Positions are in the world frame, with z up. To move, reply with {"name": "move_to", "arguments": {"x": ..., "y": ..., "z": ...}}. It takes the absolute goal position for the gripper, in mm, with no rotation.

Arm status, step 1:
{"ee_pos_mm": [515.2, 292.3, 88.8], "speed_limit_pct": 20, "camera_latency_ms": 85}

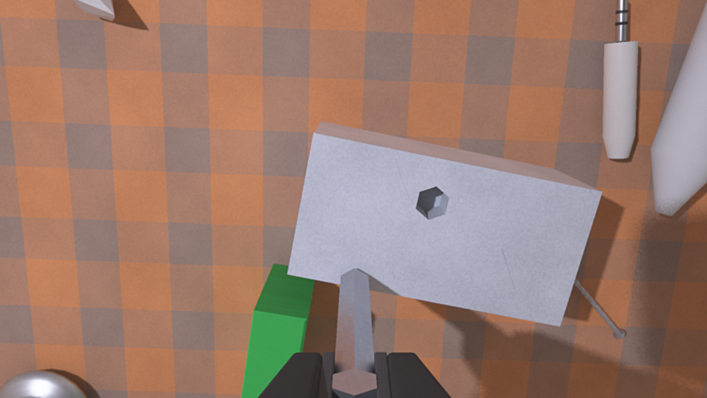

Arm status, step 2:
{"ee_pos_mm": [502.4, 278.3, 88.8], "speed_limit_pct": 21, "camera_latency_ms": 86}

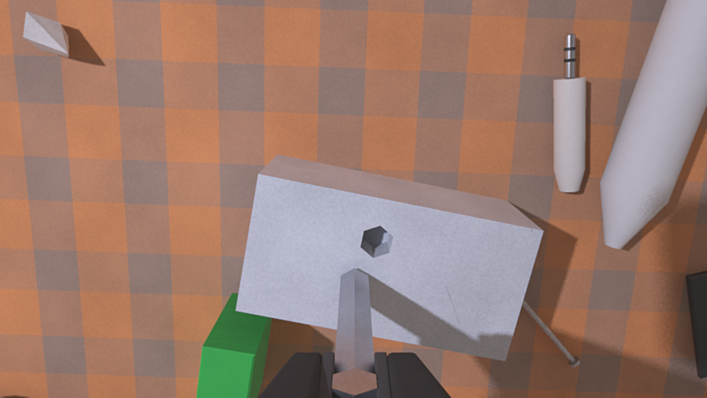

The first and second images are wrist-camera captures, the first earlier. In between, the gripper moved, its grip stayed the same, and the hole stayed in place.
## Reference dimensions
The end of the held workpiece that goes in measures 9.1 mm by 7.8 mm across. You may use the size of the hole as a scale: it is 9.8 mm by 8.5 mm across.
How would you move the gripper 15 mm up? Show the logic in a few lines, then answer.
Now at [502.4, 278.3, 88.8]
Move by [0.0, 0.0, 15.0]
x: 502.4 + 0.0 = 502.4
y: 278.3 + 0.0 = 278.3
z: 88.8 + 15.0 = 103.8
=> {"name": "move_to", "arguments": {"x": 502.4, "y": 278.3, "z": 103.8}}
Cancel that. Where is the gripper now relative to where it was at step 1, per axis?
[-12.8, -14.0, 0.0]
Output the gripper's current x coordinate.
502.4
